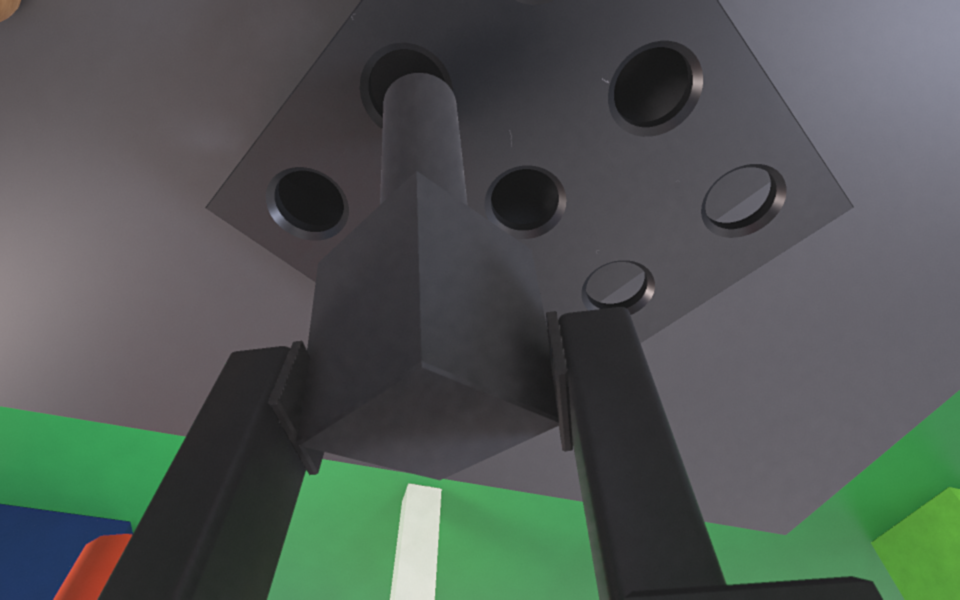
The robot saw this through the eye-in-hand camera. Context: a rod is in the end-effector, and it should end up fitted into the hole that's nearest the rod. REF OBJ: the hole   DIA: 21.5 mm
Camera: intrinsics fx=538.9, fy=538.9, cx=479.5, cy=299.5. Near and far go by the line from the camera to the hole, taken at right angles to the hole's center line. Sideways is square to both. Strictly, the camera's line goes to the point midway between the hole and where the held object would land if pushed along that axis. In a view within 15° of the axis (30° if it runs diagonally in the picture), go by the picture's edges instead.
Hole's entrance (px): (406, 93)
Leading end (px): (420, 107)
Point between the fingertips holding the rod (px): (432, 365)
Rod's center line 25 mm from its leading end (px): (422, 166)
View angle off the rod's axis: 32 degrees
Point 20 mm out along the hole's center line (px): (397, 118)
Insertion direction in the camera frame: [0.00, -0.61, 0.79]
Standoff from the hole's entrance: 4.4 mm
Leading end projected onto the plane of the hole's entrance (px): (421, 101)
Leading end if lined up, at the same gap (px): (404, 98)

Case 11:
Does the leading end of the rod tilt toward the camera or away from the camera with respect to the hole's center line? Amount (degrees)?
12 degrees toward

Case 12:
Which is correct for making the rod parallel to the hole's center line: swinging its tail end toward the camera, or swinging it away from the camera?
Toward

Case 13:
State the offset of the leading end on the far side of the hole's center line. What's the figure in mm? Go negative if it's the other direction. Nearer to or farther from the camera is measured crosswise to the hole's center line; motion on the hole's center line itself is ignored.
+0.8

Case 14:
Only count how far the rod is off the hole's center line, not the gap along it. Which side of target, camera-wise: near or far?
Far.

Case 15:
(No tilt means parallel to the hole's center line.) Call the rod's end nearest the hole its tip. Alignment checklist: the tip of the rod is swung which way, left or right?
left

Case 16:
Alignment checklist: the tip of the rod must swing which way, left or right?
right
